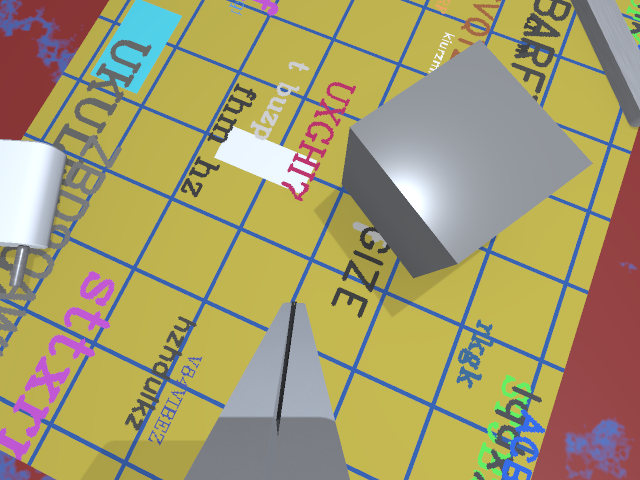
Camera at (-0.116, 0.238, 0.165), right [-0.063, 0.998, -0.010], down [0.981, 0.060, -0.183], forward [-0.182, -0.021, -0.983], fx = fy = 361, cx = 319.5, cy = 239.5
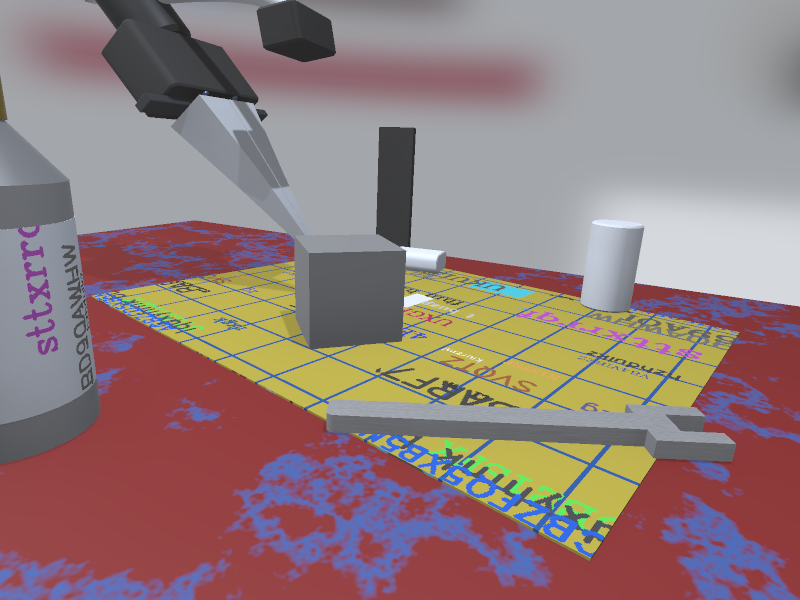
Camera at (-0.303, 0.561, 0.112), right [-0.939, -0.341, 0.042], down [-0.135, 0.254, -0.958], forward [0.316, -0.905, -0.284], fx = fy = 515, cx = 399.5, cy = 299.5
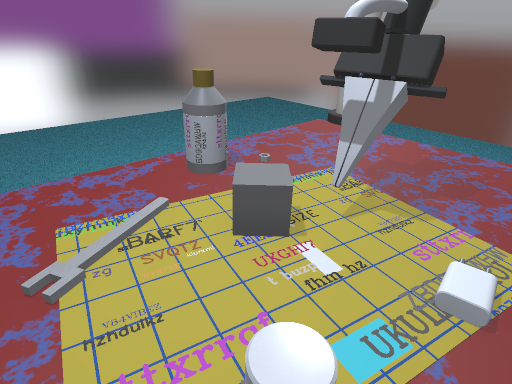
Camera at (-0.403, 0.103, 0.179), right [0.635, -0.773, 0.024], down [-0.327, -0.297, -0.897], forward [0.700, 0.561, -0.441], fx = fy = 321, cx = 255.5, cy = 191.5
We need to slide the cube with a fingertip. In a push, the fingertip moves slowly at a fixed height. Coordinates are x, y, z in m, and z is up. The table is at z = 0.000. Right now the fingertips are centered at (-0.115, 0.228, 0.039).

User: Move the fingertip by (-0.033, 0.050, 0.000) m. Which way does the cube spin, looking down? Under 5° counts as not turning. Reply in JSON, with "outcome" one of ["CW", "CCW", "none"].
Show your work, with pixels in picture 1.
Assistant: The push goes from (294, 308) to (440, 224).
In picture 1, it goes mostly right.
The center of mass is at (442, 175). Projected to the push's height, it's at (451, 164).
The push's line passes below the center of mass.
Pushing right, below the center of mass, turns it counterclockwise.
Answer: {"outcome": "CCW"}

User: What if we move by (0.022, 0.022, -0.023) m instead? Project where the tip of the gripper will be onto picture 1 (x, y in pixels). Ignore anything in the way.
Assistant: (350, 368)

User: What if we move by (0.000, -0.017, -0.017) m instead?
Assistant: (255, 305)

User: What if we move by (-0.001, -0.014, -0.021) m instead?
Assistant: (263, 302)
